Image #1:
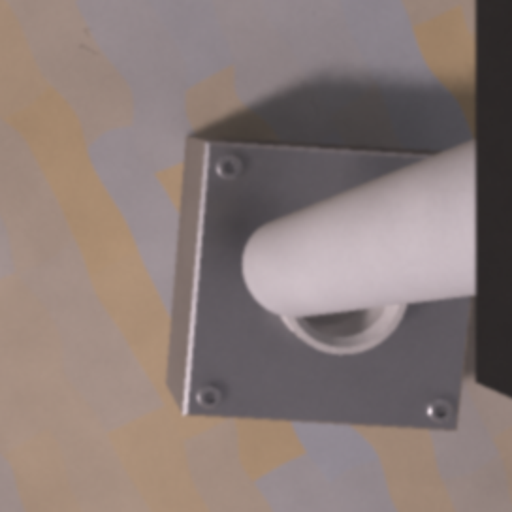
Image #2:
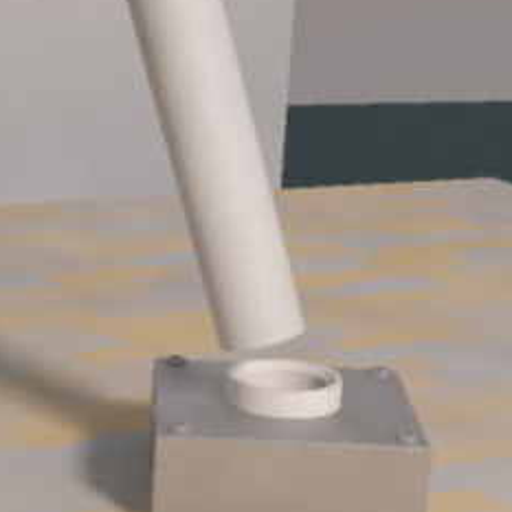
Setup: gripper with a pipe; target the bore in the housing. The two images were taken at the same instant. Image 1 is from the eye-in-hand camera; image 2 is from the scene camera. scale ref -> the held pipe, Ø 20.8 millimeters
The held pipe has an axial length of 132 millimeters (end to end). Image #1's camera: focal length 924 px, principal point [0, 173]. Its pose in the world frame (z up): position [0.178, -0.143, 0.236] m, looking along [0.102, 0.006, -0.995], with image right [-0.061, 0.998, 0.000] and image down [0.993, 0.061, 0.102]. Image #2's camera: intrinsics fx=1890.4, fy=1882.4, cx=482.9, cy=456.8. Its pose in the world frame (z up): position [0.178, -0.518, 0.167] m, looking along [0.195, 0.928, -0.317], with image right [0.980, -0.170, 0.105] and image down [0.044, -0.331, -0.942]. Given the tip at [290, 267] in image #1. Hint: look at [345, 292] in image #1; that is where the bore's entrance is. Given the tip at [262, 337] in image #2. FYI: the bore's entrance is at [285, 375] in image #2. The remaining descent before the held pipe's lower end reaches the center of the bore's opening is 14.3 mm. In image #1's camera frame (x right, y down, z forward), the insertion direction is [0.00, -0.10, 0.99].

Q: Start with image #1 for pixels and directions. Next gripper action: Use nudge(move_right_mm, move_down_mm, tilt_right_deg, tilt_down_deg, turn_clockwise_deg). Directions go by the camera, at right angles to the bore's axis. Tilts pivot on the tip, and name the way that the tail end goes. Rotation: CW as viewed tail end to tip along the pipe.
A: nudge(17.2, 8.8, -5, 18, 0)
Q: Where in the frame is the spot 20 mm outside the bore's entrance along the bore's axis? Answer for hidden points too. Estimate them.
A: [381, 315]
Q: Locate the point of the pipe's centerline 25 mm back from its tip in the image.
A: [344, 253]
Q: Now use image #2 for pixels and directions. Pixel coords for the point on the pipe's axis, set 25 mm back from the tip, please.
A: [236, 237]
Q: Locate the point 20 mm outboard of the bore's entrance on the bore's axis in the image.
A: [291, 298]
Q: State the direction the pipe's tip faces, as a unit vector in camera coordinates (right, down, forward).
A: [0.21, 0.93, 0.29]
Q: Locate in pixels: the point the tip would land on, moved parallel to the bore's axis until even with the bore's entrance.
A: [258, 394]
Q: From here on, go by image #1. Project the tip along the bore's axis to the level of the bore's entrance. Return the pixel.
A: [270, 254]
